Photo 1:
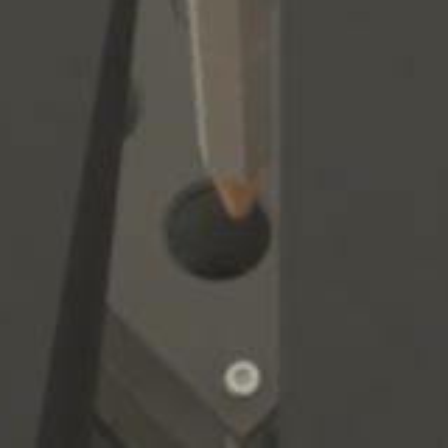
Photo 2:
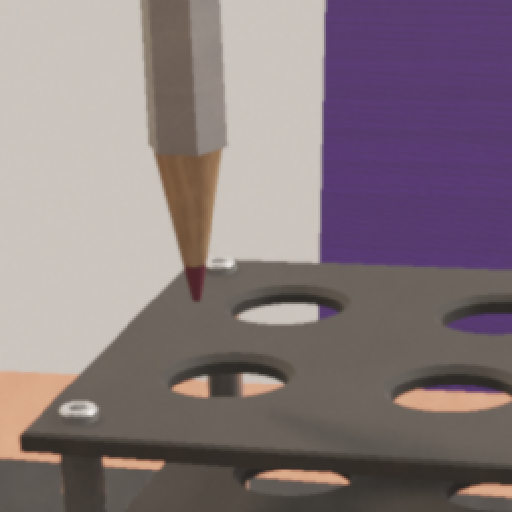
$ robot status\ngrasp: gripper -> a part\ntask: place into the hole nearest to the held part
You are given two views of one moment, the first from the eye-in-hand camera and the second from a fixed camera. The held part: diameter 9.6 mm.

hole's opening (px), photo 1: x=219, y=229
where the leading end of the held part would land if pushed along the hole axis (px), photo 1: x=241, y=264
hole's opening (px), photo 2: x=227, y=374
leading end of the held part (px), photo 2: x=196, y=301
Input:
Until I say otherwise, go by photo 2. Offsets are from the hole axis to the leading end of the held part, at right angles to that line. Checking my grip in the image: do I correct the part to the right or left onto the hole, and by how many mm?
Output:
Right, 3 mm
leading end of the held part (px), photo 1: x=239, y=224
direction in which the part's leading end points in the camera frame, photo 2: [0.09, 0.96, 0.28]
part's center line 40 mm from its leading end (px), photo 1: x=231, y=57
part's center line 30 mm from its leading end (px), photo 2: x=183, y=52
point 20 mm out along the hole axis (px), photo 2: x=218, y=215
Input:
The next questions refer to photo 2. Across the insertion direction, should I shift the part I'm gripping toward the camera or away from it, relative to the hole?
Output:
I should shift it away from the camera.
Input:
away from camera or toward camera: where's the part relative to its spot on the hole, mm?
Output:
toward camera, 5 mm
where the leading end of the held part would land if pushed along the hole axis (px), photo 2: x=201, y=390
